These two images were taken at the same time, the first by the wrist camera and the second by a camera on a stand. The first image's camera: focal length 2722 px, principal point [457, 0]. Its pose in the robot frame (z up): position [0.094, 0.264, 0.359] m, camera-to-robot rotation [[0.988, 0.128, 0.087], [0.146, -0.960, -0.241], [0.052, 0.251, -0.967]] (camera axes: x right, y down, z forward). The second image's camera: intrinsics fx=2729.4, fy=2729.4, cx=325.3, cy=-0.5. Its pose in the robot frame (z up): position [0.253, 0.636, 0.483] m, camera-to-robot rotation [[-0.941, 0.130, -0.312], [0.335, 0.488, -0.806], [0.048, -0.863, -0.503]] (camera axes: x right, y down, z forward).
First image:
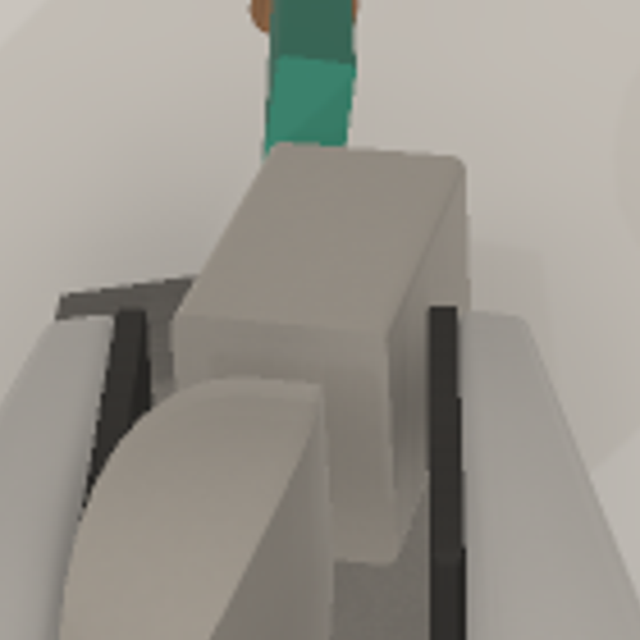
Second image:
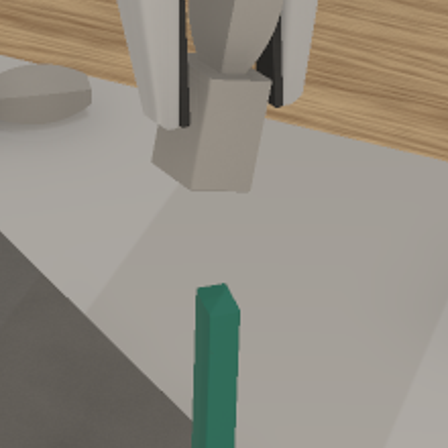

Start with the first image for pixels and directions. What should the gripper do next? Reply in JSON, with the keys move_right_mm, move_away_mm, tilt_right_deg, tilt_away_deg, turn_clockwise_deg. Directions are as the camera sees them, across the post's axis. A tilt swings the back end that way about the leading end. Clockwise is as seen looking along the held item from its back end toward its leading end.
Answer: {"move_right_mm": -4.7, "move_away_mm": -0.8, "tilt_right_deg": 16, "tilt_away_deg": -12, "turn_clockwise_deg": 9}

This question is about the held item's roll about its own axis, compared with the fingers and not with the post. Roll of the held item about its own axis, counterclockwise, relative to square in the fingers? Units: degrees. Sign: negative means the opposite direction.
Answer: 1.7
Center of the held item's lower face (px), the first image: [373, 256]
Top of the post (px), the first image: [309, 119]
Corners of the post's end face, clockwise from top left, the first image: [277, 55], [357, 65], [340, 183], [261, 174]
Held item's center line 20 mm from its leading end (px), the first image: [299, 411]
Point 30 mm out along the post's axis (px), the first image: [309, 239]
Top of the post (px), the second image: [218, 299]
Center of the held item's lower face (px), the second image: [200, 177]
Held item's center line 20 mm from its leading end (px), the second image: [218, 83]
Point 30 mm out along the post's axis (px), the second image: [222, 181]
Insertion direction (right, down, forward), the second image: [-0.05, 0.86, 0.50]
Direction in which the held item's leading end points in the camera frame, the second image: [-0.19, 0.96, 0.21]
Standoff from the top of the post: 31.9 mm
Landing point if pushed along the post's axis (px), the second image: [196, 303]
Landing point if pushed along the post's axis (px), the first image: [364, 127]

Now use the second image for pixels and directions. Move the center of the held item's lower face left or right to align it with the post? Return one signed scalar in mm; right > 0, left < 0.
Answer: 4.5

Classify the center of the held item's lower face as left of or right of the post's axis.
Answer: Left
